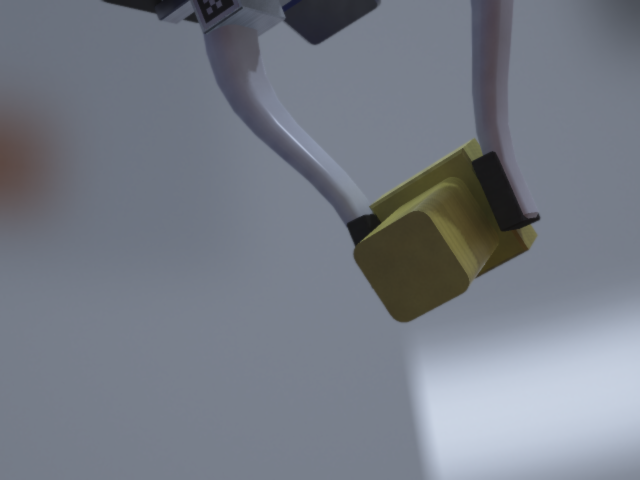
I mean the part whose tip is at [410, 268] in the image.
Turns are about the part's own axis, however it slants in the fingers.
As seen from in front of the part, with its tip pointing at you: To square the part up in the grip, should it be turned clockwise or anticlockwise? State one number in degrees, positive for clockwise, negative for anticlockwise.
5

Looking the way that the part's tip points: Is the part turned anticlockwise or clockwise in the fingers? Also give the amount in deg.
5 degrees clockwise

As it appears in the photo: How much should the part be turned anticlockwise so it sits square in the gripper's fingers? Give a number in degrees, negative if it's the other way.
-5

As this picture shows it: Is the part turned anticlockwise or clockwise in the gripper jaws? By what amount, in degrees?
5 degrees anticlockwise
